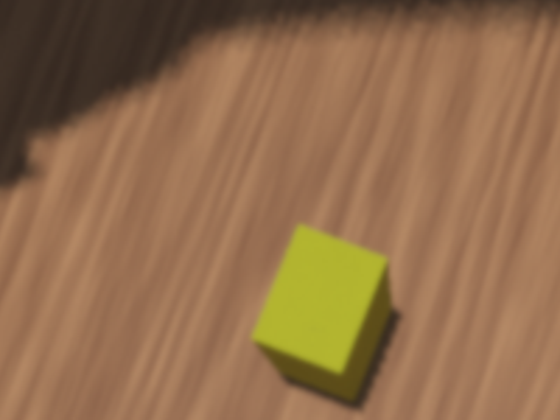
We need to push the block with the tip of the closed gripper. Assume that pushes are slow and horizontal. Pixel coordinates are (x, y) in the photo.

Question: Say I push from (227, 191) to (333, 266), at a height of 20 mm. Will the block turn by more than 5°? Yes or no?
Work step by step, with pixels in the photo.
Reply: In the photo, it goes mostly right.
The center of mass is at (328, 320).
The push's line passes above the center of mass.
Pushing right, above the center of mass, turns it clockwise.
Answer: Yes
